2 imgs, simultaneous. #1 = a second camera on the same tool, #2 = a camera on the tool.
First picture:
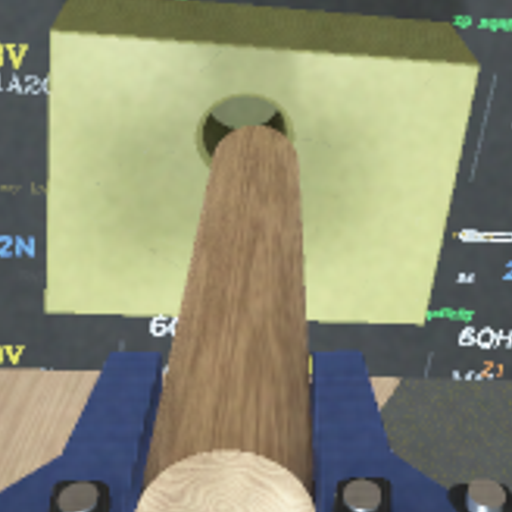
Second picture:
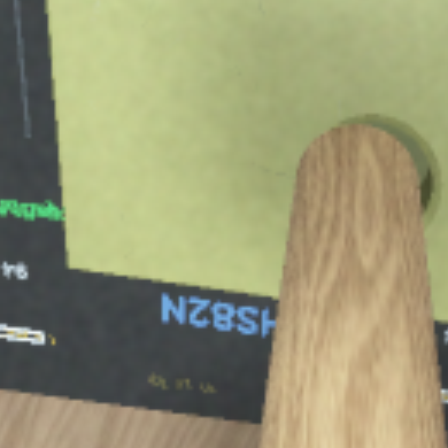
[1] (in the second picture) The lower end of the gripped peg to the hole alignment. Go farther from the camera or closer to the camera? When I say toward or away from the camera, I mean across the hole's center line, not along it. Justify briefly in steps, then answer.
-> The second picture: tip at (357, 186), hole at (373, 186)
The first picture: tip at (255, 166), hole at (245, 137)
Let g be the gap along the axis, d the offset away from the second picture's camera, and s the offset to the right in the second picture
s ≈ -3.1 mm
In the second picture it looks 0.7 mm out along the axis: 0.29 g + 0.96 d + 0.03 s = 0.7
In the first picture it looks 7.8 mm out along the axis: 0.48 g - 0.85 d - 0.19 s = 7.8
Solving: g = 10.7 mm, d = -2.4 mm
Answer: farther
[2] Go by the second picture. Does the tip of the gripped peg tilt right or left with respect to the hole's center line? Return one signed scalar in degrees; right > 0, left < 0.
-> -5
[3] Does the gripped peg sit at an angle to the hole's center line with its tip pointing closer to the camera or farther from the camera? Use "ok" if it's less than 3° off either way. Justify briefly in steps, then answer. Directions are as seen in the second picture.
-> Tip at (357, 186)
50 mm back along its center line: (355, 328)
If it were straight, that would be at (333, 287)
The difference has a component of 36.1 px farther from the camera
At about 6.24 px/mm, that's 36.1 / 6.24 = 5.8 mm
Its rear end leans asin(5.8 / 50) = 7° that way, so its tip points closer to the camera
Answer: closer
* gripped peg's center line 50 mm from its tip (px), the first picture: (247, 262)
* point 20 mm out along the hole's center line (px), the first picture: (246, 175)
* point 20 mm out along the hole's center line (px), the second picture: (367, 218)
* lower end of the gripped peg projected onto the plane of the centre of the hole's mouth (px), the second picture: (361, 171)
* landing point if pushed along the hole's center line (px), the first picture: (254, 146)
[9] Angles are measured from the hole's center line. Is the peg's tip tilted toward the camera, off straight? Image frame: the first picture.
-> No.
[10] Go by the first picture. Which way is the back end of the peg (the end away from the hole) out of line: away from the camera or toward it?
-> Toward it
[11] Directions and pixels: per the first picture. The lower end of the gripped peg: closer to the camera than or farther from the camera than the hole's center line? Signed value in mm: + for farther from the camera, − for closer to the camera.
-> 3.1
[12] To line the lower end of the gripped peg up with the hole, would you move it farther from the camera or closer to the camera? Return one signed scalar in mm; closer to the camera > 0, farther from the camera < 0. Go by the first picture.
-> 3.1
